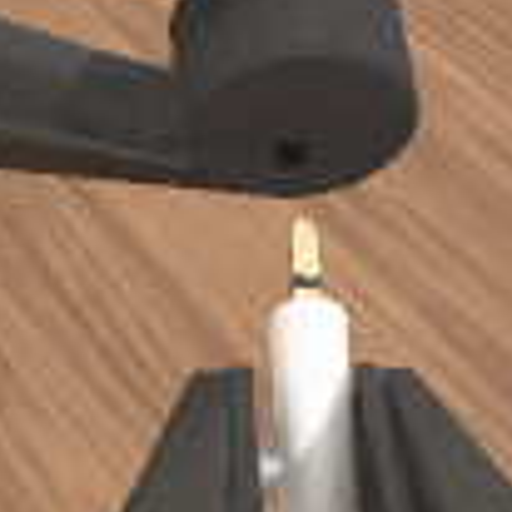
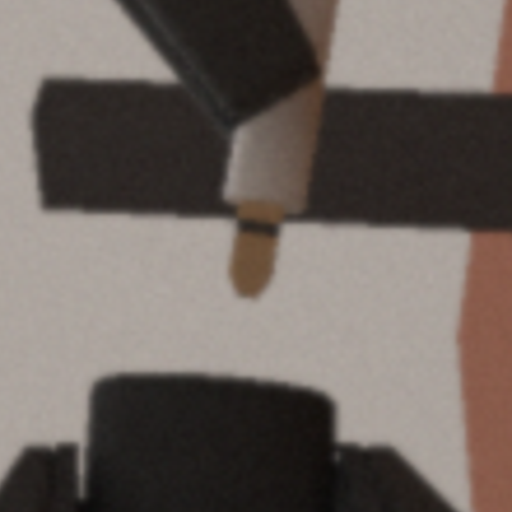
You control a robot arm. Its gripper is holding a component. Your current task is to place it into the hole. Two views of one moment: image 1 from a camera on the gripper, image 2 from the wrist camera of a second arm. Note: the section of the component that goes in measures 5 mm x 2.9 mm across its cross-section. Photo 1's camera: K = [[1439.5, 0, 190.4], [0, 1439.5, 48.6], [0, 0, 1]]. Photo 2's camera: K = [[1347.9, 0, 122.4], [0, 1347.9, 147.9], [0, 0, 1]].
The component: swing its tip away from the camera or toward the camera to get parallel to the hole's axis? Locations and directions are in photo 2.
Toward
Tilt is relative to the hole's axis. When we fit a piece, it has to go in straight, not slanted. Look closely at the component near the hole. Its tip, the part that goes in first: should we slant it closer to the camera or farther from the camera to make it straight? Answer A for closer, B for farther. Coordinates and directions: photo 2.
A
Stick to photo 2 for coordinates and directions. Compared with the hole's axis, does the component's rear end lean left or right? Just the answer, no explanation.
Right
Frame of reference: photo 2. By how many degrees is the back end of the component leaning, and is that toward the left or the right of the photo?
7°, toward the right.
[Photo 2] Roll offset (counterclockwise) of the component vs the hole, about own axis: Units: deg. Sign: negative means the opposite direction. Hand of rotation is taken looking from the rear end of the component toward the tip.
0
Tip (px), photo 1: [302, 224]
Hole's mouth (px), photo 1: [291, 157]
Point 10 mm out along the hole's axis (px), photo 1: [301, 231]
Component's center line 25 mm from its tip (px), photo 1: [315, 454]
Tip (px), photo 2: [246, 297]
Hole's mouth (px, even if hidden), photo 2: [256, 390]
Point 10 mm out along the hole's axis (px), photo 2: [260, 299]
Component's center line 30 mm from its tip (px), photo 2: [292, 42]
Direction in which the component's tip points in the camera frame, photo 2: [-0.19, 0.96, -0.21]
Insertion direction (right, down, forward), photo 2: [-0.08, 0.96, -0.28]
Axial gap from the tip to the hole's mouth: 10.2 mm
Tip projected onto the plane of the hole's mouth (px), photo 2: [241, 390]
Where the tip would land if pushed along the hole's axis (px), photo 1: [292, 148]
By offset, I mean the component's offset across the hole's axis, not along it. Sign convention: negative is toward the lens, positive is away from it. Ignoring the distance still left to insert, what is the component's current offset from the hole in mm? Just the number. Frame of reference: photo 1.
-1.5
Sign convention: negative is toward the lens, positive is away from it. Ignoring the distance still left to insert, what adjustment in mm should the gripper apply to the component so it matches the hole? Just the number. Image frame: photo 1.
1.5
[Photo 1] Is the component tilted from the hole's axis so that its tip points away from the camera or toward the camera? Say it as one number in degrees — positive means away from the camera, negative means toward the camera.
-7
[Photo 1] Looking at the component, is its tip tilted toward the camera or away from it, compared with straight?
toward
